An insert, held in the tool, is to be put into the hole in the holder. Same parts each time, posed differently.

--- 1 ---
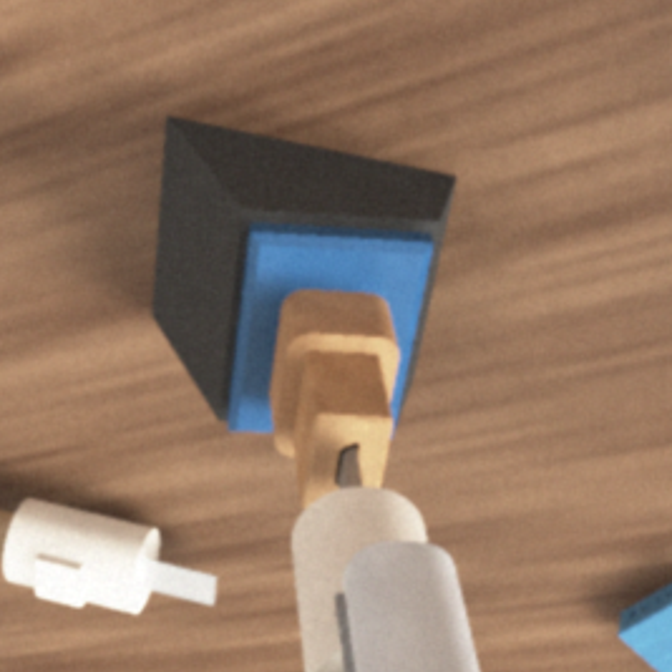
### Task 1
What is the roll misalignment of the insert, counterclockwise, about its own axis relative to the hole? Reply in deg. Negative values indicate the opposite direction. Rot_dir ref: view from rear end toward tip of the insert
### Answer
0

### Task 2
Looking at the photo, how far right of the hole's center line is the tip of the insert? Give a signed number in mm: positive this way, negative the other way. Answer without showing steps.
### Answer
0.0

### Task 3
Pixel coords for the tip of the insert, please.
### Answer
[346, 467]

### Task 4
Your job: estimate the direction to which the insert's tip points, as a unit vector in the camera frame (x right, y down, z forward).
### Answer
[0.00, -0.62, 0.78]

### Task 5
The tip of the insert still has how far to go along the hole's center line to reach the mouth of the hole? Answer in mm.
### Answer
0.2 mm

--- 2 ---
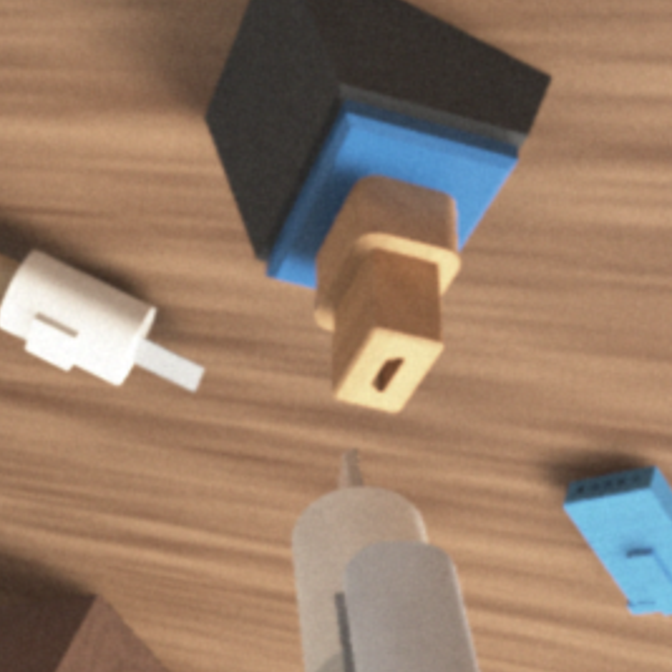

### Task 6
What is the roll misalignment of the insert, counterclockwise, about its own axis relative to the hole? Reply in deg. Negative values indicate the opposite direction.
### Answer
12

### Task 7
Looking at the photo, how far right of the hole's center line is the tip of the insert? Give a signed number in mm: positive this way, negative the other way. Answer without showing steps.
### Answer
-4.0

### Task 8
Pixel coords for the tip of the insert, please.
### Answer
[346, 467]

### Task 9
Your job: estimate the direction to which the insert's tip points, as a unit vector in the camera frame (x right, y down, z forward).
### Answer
[0.00, -0.62, 0.78]

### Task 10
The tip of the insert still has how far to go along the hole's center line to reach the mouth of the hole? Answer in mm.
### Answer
11.7 mm

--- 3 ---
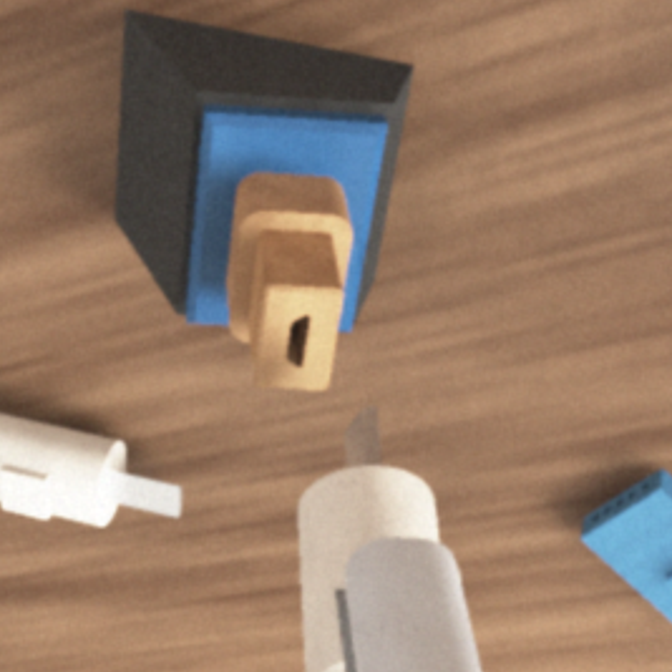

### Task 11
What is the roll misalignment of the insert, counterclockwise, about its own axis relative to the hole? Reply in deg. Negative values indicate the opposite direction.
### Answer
-17

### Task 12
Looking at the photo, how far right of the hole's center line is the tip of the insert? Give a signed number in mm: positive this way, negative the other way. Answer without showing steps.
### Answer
4.6

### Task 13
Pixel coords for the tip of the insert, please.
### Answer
[358, 421]

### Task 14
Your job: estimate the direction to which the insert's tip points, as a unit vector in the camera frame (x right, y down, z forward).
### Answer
[0.02, -0.78, 0.63]

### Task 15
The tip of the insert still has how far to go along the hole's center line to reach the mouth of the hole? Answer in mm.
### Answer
8.5 mm
